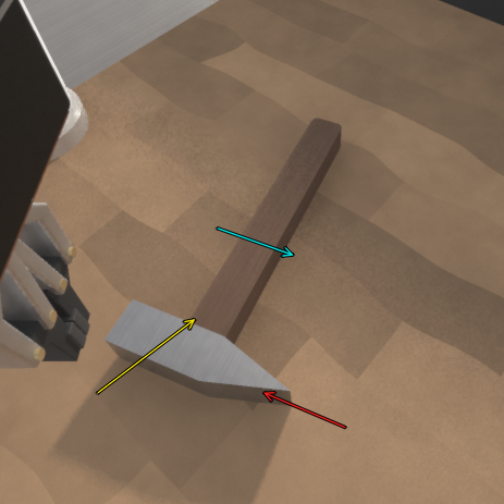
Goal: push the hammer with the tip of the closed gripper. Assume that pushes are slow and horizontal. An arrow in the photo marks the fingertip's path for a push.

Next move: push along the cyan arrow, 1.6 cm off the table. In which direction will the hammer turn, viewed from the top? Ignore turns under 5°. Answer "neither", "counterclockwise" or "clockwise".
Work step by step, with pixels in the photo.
The push goes from (217, 228) to (292, 254).
In the photo, it goes mostly right.
The center of mass is at (200, 338).
The push's line passes above the center of mass.
Pushing right, above the center of mass, turns it clockwise.
Answer: clockwise
